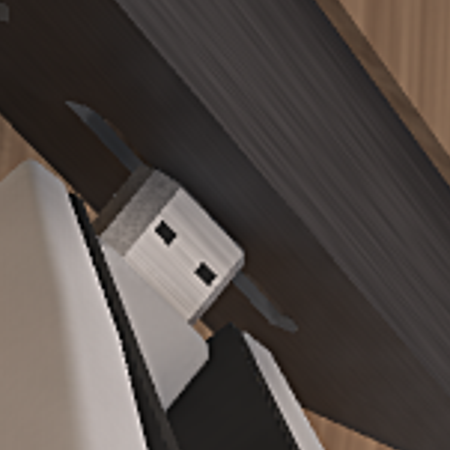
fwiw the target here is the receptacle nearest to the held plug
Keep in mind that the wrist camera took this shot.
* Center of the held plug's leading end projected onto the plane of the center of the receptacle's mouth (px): [203, 208]
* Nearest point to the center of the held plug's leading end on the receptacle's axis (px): [119, 155]

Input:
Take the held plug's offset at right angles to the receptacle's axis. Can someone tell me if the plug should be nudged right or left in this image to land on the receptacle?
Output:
It should be nudged left.

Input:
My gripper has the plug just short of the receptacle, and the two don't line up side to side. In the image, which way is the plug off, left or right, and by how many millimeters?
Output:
Right, 9.1 mm
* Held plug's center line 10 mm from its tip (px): [133, 295]

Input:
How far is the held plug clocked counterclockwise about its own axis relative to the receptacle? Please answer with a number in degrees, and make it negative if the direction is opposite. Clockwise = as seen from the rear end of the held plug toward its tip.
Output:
11

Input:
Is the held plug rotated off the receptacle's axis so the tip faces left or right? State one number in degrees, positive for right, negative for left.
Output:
5

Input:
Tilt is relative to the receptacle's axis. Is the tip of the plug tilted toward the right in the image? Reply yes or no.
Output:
yes
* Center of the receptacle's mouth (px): [123, 149]
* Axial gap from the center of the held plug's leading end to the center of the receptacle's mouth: 0.7 mm
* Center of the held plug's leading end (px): [199, 214]

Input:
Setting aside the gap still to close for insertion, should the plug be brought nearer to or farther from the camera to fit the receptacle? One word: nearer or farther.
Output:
nearer
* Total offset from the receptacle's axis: 9.3 mm
